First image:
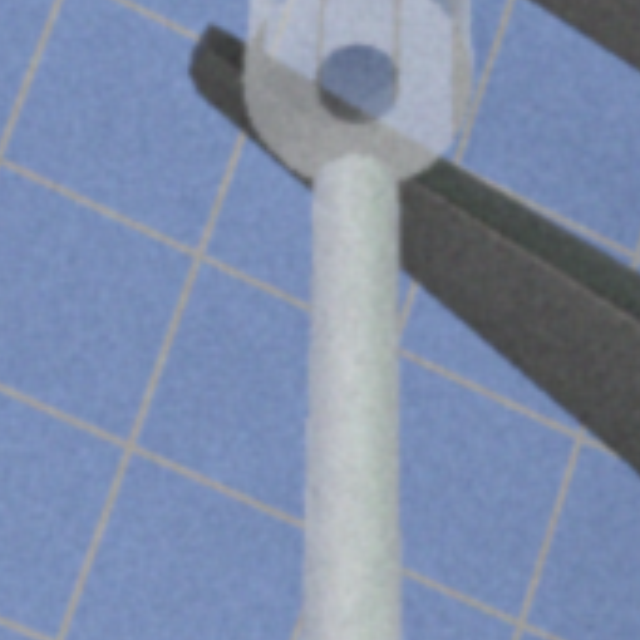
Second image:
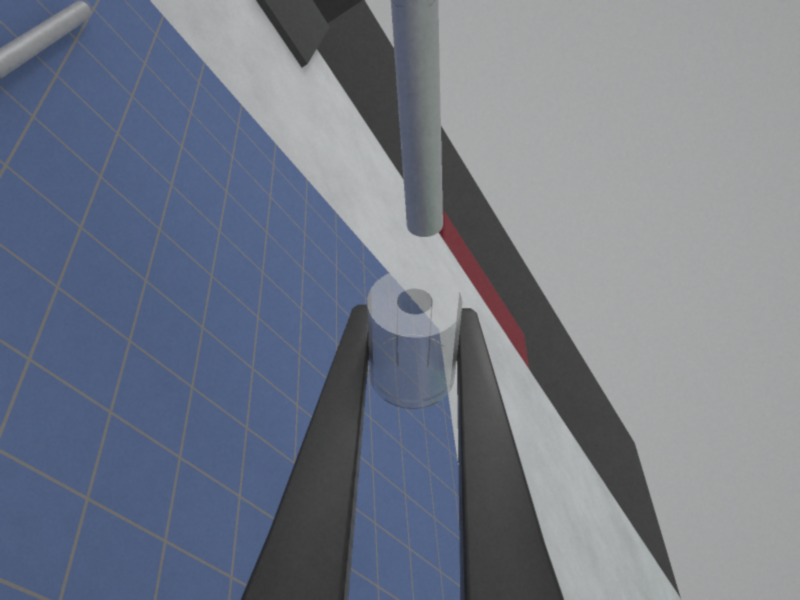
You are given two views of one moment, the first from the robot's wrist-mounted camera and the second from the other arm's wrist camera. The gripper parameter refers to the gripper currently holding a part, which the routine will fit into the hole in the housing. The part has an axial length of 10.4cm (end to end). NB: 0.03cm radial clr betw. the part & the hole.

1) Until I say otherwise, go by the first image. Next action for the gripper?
Tilt the part's back end 5° nearer to the camera, pivoting on its tip. Move the part 1.4 mm further from the camera. Then guide it straight in.
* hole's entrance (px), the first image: [357, 84]
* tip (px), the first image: [355, 191]
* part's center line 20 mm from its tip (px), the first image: [354, 354]
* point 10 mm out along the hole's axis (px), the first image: [355, 145]
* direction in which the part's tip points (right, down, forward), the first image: [0.03, -0.78, 0.63]
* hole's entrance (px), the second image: [414, 301]
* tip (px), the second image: [424, 224]
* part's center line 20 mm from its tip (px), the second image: [420, 132]
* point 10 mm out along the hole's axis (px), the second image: [416, 264]
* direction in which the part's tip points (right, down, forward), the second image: [0.06, 0.65, 0.76]
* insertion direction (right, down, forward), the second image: [-0.01, 0.69, 0.73]
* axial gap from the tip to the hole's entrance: 19.4 mm
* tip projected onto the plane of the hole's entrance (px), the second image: [421, 299]
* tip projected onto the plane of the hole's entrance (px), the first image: [360, 68]

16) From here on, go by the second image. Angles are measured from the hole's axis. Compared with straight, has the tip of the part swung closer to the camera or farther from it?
farther

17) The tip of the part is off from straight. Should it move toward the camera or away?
toward
